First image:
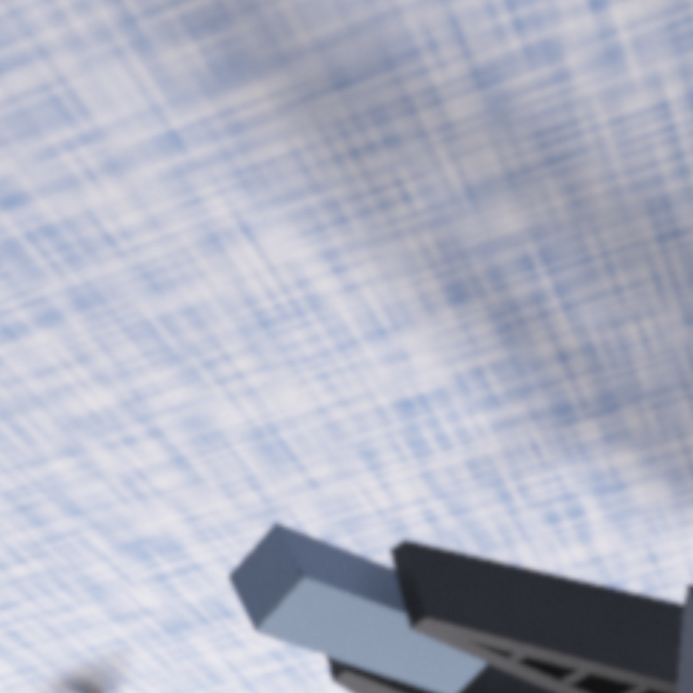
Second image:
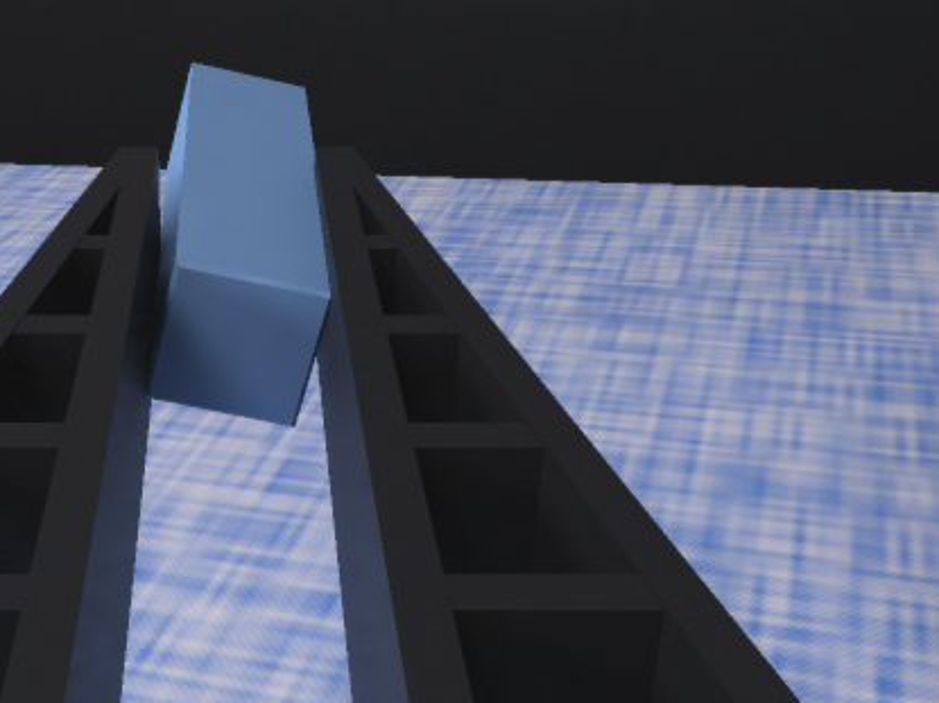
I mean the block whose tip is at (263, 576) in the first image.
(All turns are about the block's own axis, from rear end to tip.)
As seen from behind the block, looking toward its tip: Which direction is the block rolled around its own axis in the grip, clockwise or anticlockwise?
clockwise

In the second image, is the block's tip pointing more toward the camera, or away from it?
away

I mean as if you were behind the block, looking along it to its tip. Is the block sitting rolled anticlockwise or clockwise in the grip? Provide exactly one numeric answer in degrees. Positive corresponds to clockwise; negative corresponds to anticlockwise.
13
